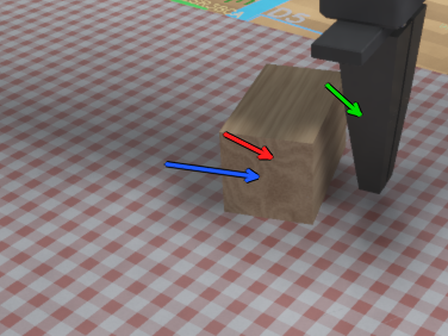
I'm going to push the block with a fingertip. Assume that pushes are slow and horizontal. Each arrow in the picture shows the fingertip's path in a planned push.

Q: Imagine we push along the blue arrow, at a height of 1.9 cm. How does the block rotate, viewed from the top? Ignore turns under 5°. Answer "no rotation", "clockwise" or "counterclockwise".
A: counterclockwise
